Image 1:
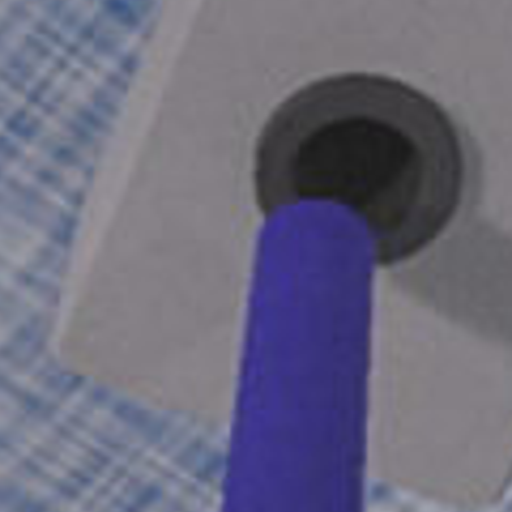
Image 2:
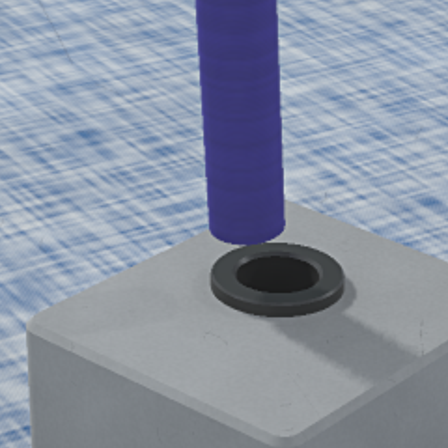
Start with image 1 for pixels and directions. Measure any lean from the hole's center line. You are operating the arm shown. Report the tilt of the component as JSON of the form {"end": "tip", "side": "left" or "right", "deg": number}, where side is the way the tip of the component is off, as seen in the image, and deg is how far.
{"end": "tip", "side": "right", "deg": 2}

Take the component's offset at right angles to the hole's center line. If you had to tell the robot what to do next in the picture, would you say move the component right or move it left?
I'd say move it right.

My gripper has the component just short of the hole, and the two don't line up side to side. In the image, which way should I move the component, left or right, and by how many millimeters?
Right, 4.7 mm

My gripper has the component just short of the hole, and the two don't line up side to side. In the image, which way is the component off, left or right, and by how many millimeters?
Left, 4.7 mm

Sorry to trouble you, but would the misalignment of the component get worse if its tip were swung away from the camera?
No

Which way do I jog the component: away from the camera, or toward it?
toward

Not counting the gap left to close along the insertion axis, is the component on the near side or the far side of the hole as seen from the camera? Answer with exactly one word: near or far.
far

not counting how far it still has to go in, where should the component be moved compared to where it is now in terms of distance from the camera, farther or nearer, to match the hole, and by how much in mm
nearer, 3.6 mm
